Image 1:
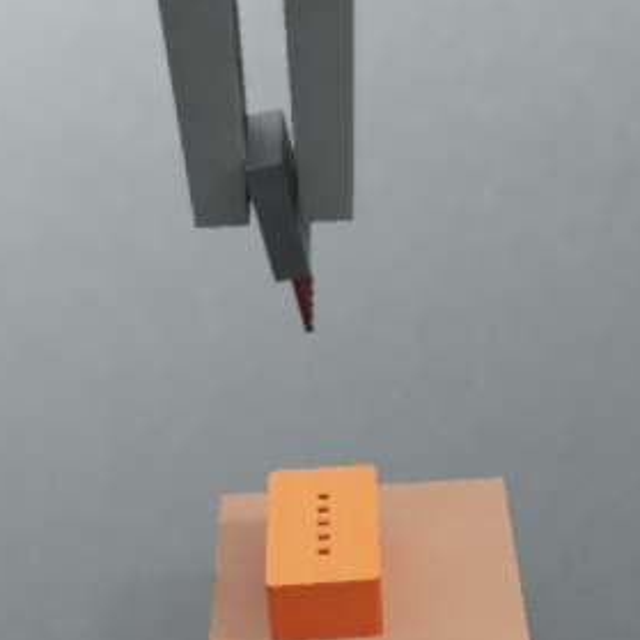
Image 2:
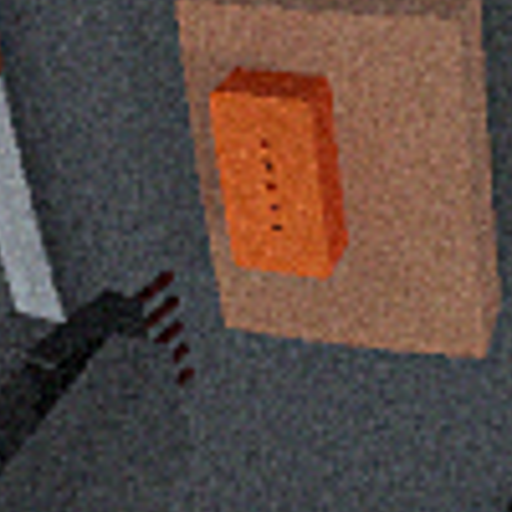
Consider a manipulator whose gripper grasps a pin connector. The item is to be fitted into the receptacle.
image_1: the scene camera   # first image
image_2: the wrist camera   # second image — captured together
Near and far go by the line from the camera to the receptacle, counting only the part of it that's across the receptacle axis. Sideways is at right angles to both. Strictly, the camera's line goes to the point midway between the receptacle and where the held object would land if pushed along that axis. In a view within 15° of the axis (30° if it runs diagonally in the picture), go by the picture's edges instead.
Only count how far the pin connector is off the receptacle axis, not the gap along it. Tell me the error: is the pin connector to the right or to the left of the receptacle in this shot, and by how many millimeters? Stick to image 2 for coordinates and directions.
To the right, 1 millimeter

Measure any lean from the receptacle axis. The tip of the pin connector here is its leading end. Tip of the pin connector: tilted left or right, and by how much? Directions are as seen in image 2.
Right by 8°

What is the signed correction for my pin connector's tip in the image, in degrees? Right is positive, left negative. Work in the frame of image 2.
-8°
